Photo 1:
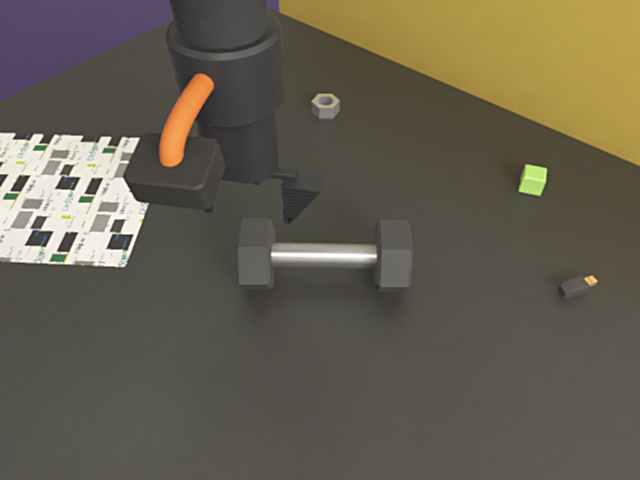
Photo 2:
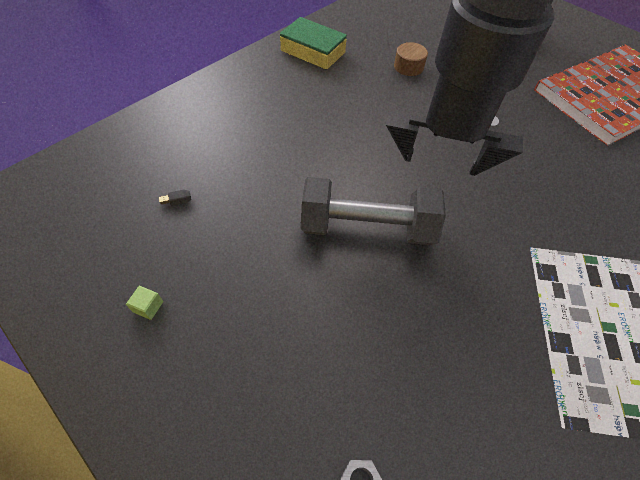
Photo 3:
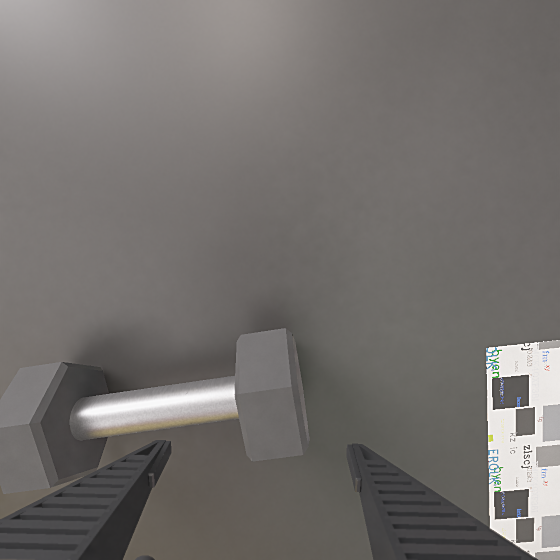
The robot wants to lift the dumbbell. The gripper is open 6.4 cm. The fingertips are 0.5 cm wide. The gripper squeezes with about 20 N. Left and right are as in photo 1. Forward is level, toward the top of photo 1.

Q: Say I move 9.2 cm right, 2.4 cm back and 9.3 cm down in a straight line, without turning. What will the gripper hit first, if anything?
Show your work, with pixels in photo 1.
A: Path of the gripper's tip: [248, 216] to [350, 302]
Height above the table: 10.2 cm to 0.9 cm
After 5.5 cm, a finger hits the dumbbell at [259, 247].
Answer: The dumbbell
